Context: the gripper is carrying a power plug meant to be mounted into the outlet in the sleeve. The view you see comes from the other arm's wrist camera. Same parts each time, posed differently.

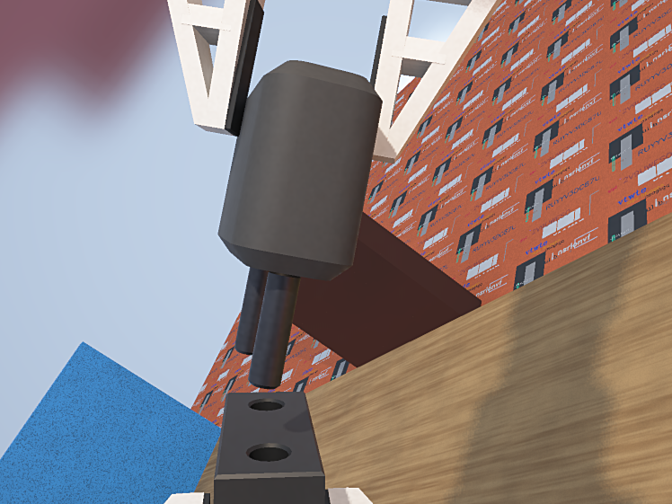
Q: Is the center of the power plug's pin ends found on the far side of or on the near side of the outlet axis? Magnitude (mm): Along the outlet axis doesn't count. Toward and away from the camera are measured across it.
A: 1.5 mm to the near side

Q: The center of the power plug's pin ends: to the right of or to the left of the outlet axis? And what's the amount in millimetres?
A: 2.0 mm left

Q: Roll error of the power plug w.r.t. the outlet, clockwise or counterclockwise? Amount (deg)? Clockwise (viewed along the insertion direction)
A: 7 deg counterclockwise

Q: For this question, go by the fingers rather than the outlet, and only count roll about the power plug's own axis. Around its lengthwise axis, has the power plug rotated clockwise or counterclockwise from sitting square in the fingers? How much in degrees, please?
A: 19 deg counterclockwise

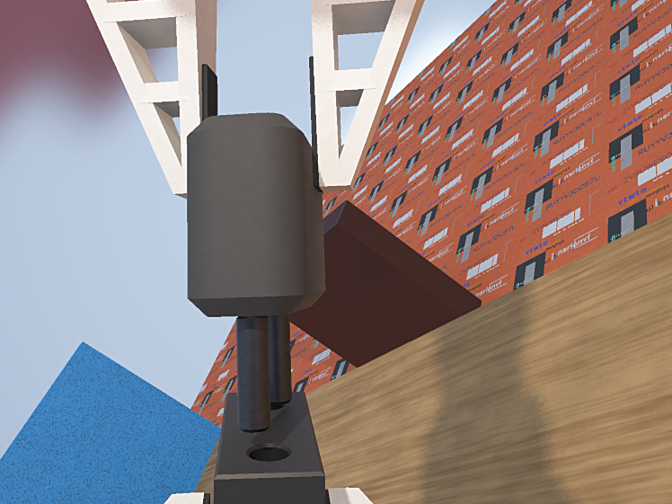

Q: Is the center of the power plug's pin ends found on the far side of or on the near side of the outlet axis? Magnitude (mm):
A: 0.2 mm to the near side

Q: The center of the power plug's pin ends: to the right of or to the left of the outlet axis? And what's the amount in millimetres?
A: 0.0 mm

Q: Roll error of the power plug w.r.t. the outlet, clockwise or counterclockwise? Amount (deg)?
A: 12 deg clockwise

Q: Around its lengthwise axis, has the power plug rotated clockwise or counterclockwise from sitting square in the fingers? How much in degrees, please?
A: 0 deg

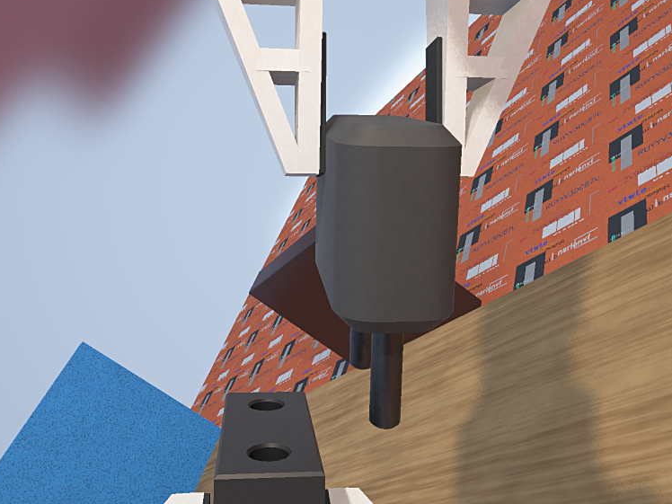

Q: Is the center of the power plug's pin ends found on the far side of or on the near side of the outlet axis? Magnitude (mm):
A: 4.3 mm to the far side

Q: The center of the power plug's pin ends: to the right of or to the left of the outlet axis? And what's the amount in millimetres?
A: 15.6 mm right

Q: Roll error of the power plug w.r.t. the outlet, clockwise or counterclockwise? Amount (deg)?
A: 0 deg

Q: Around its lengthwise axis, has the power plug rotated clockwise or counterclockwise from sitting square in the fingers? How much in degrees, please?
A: 0 deg

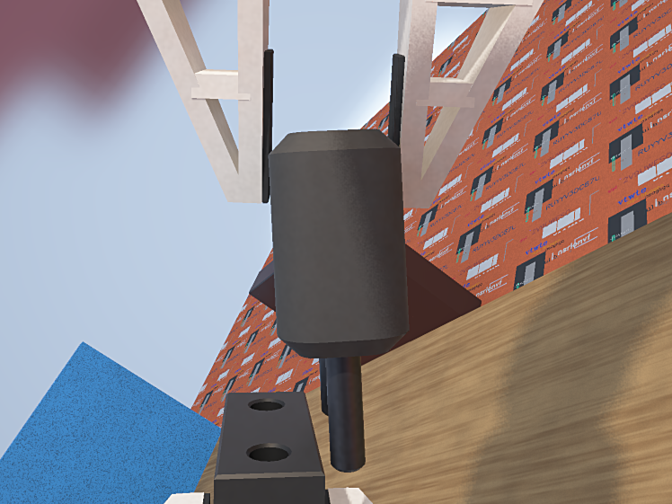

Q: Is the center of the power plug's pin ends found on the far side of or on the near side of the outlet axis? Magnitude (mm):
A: 5.0 mm to the near side

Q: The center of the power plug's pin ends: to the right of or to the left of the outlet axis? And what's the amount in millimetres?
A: 10.6 mm right

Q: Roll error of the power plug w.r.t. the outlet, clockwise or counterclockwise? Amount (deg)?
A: 2 deg clockwise

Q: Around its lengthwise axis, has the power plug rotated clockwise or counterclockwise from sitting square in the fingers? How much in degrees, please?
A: 2 deg counterclockwise

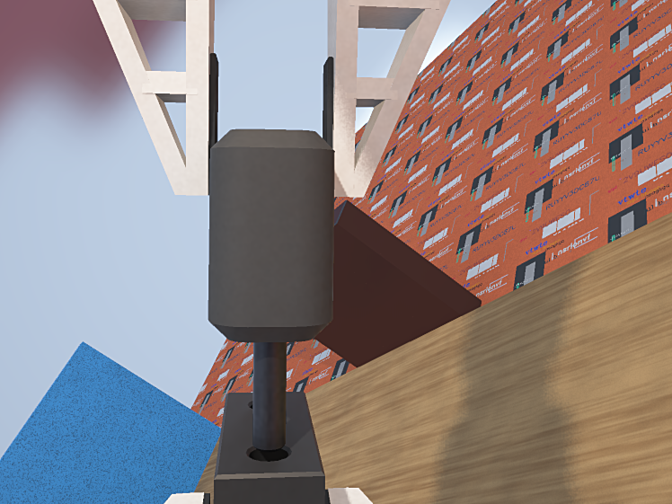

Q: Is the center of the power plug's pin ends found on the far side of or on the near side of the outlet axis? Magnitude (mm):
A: 0.0 mm

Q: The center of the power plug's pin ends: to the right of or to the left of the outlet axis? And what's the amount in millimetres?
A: 0.0 mm

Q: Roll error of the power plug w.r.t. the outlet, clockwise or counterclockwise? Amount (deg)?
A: 0 deg

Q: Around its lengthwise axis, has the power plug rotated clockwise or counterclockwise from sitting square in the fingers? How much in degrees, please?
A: 0 deg

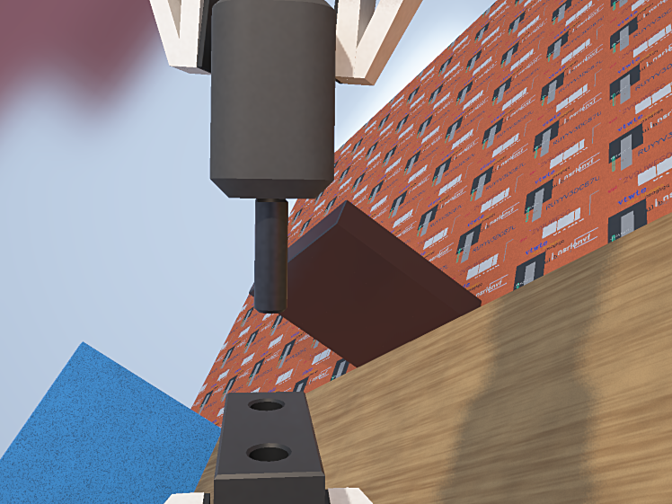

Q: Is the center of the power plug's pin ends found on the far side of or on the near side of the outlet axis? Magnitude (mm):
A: 0.2 mm to the far side

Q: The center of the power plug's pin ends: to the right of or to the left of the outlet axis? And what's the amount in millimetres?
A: 0.0 mm

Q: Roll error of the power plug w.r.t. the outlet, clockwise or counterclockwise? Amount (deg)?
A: 0 deg

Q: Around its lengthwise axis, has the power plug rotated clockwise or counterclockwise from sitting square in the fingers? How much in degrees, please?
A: 23 deg counterclockwise

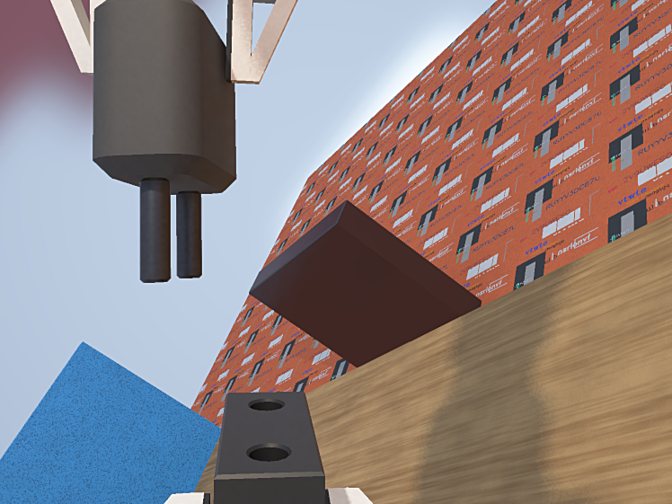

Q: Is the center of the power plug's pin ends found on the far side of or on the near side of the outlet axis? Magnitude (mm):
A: 9.7 mm to the far side

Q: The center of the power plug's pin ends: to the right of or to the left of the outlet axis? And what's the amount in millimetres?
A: 14.4 mm left

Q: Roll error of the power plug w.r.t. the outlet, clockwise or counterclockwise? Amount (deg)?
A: 9 deg clockwise

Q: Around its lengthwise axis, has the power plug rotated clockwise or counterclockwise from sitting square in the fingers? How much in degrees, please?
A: 9 deg clockwise

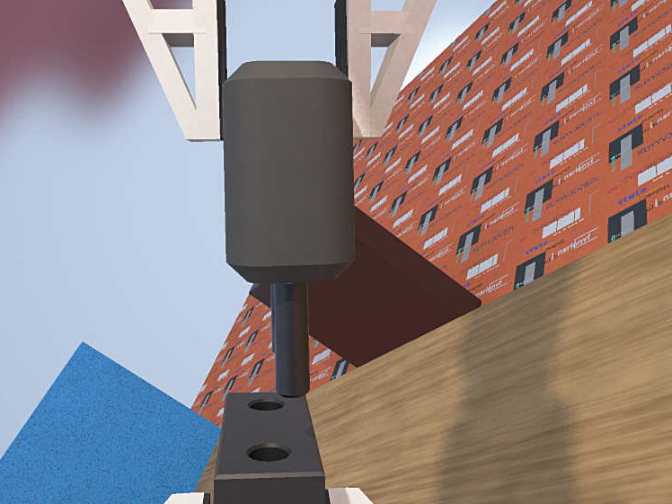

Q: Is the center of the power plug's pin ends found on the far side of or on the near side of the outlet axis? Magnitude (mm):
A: 3.0 mm to the near side

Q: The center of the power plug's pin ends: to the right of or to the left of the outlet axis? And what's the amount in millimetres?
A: 3.0 mm right

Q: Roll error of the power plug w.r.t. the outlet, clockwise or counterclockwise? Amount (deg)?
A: 0 deg

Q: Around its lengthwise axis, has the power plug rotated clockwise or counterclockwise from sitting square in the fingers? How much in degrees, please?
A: 0 deg
